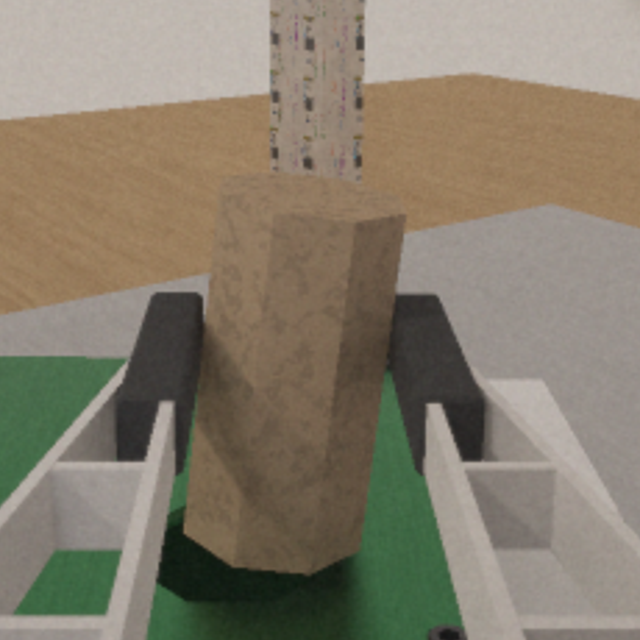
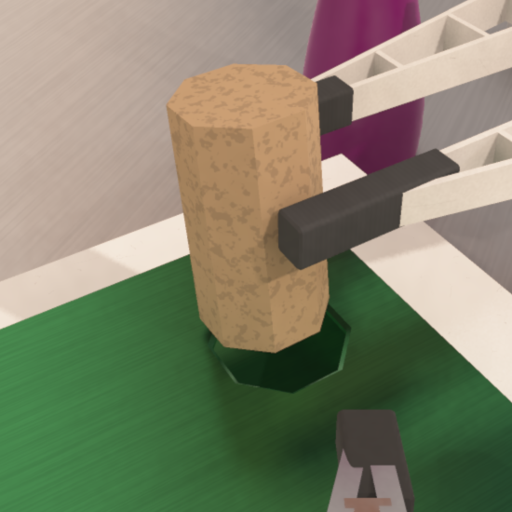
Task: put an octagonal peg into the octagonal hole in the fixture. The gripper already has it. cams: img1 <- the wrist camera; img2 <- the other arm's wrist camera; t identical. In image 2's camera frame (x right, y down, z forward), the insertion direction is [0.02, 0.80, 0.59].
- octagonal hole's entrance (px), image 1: [234, 545]
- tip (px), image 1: [272, 522]
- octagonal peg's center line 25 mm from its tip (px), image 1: [289, 376]
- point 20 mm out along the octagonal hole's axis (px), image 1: [233, 430]
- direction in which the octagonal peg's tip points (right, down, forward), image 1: [-0.11, 0.97, 0.20]
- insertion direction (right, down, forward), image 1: [0.00, 0.98, 0.22]
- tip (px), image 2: [264, 308]
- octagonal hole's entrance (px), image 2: [280, 336]
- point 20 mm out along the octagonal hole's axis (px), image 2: [279, 271]
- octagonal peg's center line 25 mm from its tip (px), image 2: [255, 217]
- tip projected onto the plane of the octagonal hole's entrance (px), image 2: [265, 320]
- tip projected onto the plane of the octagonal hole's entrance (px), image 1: [271, 545]

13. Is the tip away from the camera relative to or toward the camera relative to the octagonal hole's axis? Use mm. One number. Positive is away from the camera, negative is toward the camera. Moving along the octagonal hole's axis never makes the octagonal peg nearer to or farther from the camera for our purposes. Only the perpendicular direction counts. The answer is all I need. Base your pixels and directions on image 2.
5.1

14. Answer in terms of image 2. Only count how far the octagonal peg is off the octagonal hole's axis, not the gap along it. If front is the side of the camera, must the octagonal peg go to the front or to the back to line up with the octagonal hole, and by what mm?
To the front, 5.1 mm.

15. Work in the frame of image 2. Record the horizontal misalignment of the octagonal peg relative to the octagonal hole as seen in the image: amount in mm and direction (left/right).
3.4 mm left

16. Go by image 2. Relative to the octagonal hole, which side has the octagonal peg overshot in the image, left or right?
Left

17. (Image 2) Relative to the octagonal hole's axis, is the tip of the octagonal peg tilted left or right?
right

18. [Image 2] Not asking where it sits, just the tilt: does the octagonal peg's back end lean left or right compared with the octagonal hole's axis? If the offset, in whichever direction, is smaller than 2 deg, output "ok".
left

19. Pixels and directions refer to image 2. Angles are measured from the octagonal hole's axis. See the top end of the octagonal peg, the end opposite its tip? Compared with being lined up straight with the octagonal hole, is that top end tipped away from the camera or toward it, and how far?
Away from the camera, 5 degrees.

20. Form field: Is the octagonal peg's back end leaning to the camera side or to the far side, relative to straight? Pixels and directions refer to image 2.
The back end leans 5° to the far side.

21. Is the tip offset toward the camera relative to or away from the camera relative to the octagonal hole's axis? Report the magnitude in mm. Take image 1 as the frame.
0.1 mm away
